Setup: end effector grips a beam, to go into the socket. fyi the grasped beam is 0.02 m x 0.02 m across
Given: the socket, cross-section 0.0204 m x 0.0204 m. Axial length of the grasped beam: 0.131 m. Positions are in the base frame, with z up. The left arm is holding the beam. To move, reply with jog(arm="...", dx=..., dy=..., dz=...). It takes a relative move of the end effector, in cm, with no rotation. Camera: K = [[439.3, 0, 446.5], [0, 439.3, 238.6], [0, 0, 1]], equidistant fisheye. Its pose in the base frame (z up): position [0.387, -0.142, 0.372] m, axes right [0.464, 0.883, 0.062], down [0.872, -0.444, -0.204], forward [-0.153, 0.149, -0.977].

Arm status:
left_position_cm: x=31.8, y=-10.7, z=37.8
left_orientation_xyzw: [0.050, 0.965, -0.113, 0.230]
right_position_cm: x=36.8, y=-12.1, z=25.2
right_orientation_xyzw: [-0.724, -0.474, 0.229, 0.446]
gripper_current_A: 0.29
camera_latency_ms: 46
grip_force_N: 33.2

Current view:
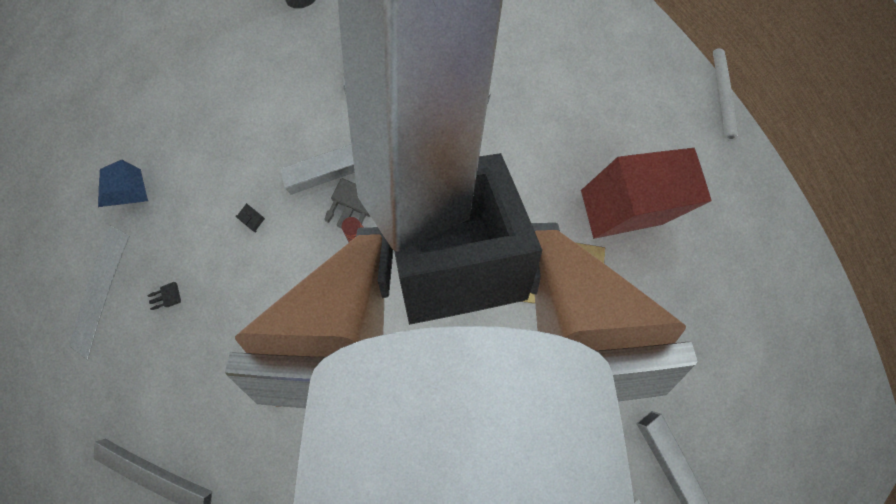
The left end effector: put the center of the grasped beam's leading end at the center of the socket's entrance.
jog(arm="left", dx=0.5, dy=0.9, dz=-0.2)
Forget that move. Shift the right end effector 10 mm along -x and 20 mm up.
jog(arm="right", dx=-1.0, dy=0.0, dz=2.0)
